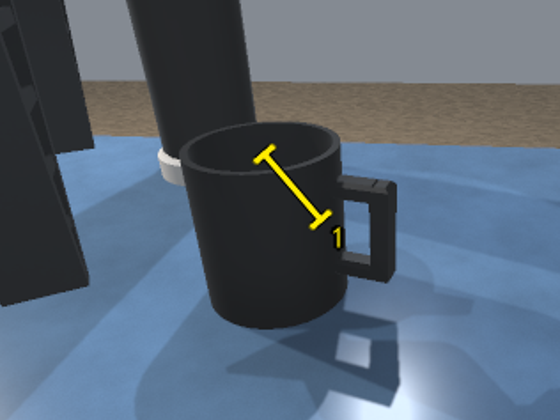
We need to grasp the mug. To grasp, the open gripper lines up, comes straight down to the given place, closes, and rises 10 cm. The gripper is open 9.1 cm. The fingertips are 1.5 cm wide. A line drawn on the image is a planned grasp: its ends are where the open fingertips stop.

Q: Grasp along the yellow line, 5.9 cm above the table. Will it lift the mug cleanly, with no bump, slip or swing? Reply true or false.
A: true
